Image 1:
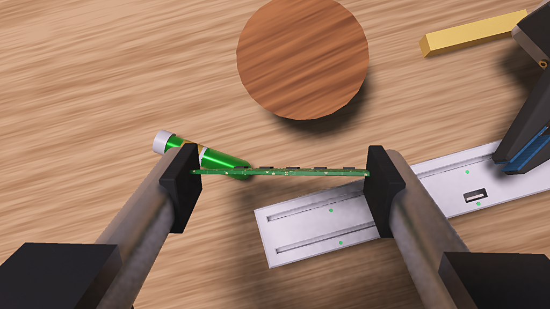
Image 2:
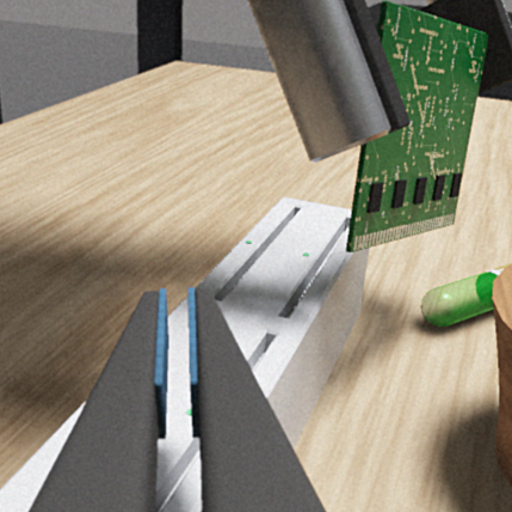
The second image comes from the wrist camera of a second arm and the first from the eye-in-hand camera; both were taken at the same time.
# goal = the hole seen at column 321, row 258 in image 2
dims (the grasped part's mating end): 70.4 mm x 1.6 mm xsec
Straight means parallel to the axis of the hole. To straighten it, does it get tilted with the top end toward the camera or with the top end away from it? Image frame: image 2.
Top toward
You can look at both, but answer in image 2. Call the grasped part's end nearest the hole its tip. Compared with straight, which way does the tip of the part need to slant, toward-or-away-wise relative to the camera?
Away from the camera
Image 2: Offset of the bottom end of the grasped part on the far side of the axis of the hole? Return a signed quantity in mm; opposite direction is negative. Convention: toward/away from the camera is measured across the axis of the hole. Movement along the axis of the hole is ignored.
8
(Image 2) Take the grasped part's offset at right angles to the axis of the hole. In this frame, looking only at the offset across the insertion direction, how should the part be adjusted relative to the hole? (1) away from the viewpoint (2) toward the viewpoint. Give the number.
2
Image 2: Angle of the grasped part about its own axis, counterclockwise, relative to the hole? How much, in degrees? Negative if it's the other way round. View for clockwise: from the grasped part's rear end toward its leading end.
-16.6
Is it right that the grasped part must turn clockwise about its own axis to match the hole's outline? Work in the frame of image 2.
no
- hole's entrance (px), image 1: [328, 202]
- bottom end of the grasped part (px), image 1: [299, 169]
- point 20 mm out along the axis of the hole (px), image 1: [333, 203]
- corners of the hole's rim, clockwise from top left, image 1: [267, 216], [388, 182], [389, 187], [268, 221]
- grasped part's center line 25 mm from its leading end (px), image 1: [290, 170]
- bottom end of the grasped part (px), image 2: [406, 236]
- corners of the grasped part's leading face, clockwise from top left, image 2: [347, 251], [447, 224], [452, 225], [353, 252]
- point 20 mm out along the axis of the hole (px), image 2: [328, 195]
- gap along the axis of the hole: 7 mm
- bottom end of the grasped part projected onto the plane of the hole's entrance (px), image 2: [402, 258]
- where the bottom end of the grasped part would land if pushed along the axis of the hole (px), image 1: [298, 170]
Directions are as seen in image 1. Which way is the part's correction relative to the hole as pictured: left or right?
Right
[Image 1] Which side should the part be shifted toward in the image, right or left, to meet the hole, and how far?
Right, 17 mm
